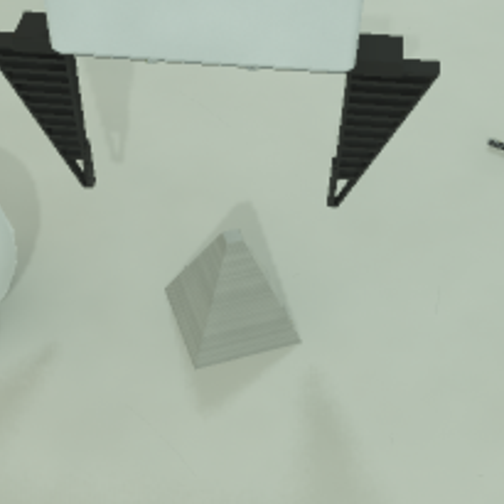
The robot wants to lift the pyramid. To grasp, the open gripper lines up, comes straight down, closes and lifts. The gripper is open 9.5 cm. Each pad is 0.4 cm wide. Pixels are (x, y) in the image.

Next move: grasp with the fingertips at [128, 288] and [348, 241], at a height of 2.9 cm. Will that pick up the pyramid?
Yes
